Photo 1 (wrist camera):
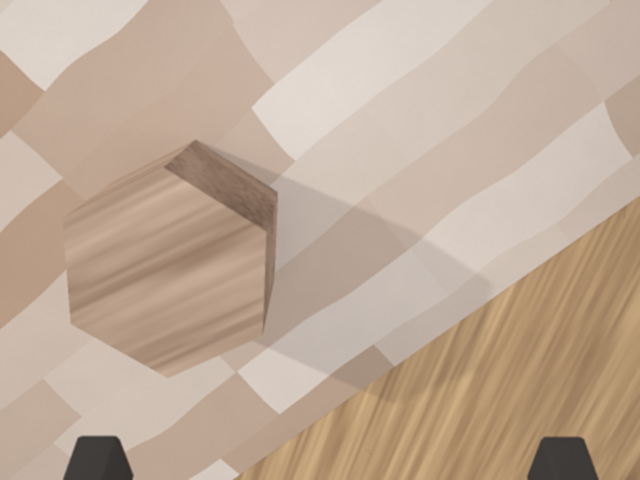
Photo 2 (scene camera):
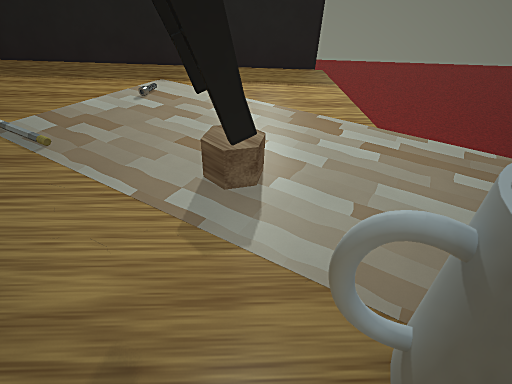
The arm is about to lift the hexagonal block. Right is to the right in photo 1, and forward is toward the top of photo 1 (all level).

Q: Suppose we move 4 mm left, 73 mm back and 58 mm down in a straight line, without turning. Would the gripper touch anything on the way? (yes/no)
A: no
